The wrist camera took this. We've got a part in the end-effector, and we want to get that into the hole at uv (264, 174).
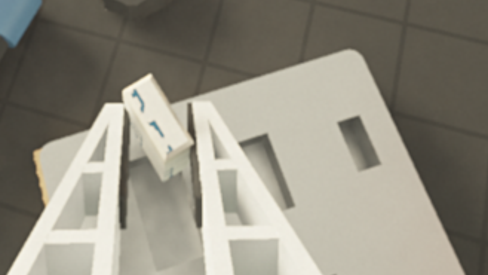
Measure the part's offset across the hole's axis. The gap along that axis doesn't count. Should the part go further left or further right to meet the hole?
right
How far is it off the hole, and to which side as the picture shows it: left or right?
27.5 mm to the left
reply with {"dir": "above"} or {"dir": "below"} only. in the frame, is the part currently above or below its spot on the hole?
{"dir": "above"}
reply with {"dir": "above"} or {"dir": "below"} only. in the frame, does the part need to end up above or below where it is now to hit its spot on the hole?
{"dir": "below"}
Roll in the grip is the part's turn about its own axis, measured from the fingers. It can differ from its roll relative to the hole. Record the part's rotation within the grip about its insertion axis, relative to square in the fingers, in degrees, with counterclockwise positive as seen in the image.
+30.2°
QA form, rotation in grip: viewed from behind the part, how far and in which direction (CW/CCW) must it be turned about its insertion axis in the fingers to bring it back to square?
30.2° CW
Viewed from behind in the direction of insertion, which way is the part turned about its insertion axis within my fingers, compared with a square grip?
Anticlockwise
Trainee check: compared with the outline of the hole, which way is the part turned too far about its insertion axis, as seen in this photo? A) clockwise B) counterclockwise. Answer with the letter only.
B
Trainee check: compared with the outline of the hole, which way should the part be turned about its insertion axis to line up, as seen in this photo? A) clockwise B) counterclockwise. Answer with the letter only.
A
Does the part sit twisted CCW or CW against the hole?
It sits twisted 14.2° CCW.
